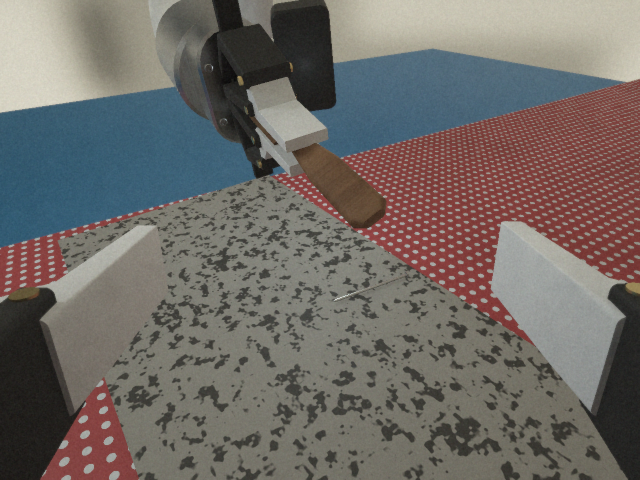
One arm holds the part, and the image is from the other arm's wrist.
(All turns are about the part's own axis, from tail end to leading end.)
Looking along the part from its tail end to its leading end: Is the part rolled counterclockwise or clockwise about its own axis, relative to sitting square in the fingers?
clockwise
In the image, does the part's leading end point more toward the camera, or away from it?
toward
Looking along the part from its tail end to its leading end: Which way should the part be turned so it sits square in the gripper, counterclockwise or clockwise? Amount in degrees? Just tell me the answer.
22° counterclockwise
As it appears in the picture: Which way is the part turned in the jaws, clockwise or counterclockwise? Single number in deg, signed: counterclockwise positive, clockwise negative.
22
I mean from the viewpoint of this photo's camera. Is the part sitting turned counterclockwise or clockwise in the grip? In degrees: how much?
22° counterclockwise
